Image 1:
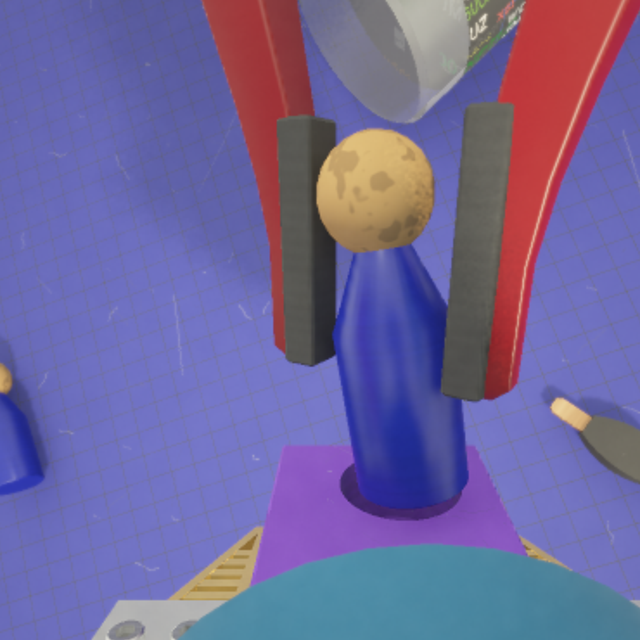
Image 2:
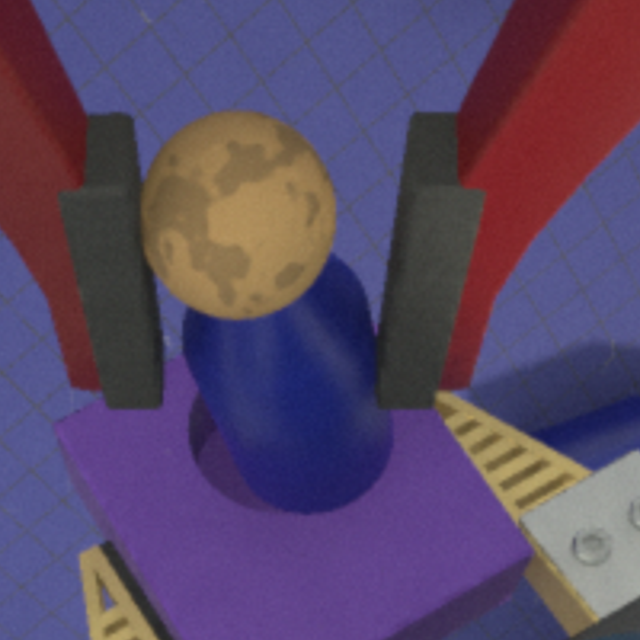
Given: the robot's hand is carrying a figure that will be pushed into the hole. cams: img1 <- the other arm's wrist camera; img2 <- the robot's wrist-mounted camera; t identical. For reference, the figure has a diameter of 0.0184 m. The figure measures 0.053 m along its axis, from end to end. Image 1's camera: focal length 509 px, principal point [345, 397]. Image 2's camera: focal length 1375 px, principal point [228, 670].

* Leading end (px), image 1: [412, 481]
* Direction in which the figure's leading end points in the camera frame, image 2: [0.20, 0.25, 0.95]
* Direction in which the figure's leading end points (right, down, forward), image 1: [0.16, 0.93, 0.32]
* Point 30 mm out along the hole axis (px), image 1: [408, 320]
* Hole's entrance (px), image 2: [280, 427]
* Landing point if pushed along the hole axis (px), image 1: [411, 499]
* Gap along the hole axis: 3.6 mm

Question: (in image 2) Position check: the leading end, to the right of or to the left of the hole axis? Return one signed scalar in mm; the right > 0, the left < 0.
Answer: 4.0

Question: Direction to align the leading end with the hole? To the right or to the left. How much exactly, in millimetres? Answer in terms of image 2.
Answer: Left, 4.0 mm
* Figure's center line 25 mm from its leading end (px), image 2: [277, 334]
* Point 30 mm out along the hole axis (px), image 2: [283, 290]
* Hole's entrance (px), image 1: [400, 483]
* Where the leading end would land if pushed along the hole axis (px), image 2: [312, 454]

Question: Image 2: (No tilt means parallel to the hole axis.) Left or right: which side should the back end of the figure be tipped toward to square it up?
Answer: Right
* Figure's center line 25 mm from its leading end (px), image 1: [394, 336]

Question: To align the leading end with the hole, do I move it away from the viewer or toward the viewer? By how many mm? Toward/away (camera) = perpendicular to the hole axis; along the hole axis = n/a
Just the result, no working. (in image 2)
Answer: Away, 3.2 mm

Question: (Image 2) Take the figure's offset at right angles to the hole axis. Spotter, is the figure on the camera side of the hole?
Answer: Yes

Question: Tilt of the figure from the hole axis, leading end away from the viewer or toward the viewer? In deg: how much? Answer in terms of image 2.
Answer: Away, 1°

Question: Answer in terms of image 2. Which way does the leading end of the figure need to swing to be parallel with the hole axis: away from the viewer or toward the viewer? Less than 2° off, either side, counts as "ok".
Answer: ok
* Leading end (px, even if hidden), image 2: [313, 440]
